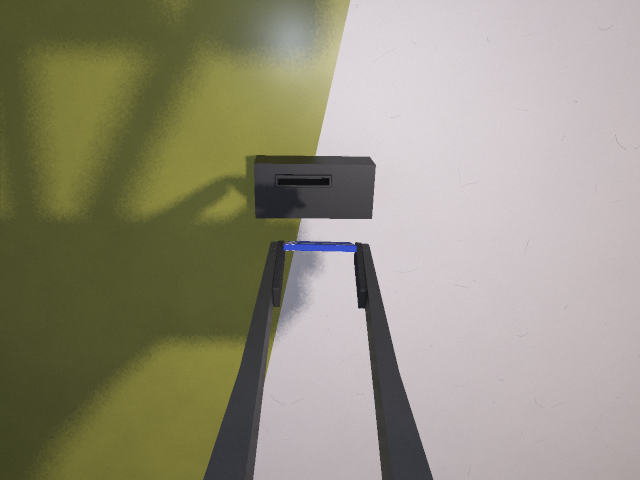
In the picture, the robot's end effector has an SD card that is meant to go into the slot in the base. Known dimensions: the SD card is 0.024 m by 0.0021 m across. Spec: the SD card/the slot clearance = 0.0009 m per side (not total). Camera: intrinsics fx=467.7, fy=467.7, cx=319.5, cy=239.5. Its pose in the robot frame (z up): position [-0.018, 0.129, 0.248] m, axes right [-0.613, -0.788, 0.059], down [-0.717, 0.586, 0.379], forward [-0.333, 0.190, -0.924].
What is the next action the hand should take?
Tilt the SD card's rear end 20.7° away from the viewer, pivoting on its leading end. Move the SD card 4 mm to the left and 11 mm toward the viewer. Then slide it straight in.

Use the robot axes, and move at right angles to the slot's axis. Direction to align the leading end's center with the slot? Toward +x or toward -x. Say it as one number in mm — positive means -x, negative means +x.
-11

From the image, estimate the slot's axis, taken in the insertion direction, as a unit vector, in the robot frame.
[0.00, 0.00, -1.00]

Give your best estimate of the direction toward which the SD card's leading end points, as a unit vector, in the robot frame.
[-0.31, 0.18, -0.94]

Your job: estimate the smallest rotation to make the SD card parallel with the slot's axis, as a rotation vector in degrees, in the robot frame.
[-10, -18, 0]
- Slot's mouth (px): [303, 181]
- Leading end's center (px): [319, 244]
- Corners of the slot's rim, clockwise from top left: [277, 177], [329, 177], [329, 185], [277, 185]
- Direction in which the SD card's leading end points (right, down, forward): [-0.01, -0.03, 1.00]
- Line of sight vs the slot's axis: 15.2°
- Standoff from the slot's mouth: 56 mm
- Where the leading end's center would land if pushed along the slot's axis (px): [313, 201]
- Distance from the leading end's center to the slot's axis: 11 mm
